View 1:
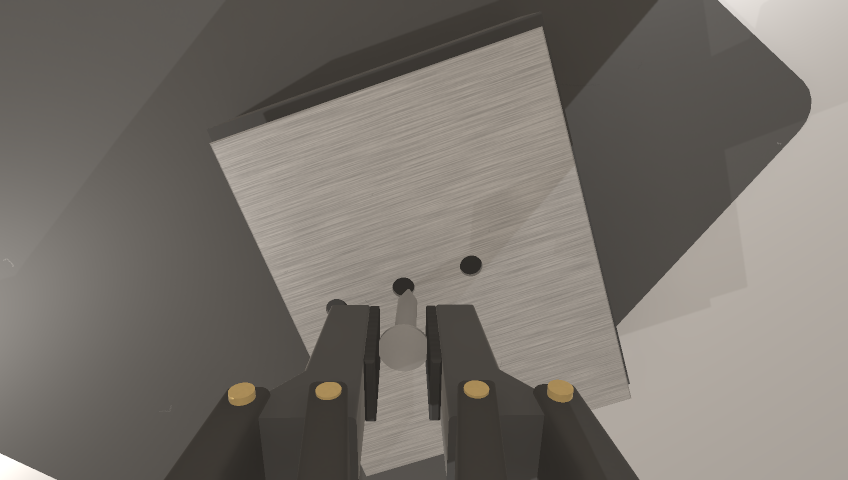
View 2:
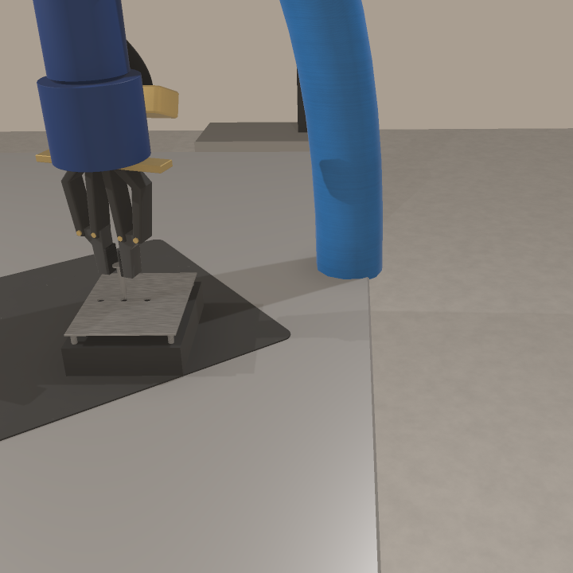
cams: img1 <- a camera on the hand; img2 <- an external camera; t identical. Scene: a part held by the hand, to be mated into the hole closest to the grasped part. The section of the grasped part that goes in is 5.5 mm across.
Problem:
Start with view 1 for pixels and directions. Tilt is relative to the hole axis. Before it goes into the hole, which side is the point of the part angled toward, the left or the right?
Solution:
It's angled toward the right.
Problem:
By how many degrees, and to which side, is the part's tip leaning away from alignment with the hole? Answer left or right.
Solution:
2.4 degrees, right
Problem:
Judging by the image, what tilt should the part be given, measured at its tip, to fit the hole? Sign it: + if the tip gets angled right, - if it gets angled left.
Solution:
-2.4°
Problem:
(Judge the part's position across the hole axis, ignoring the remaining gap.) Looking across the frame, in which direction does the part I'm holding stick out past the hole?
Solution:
To the right.
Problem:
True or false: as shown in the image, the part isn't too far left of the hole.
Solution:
True
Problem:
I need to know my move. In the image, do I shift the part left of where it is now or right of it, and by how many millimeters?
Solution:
Left of it, 1.4 mm
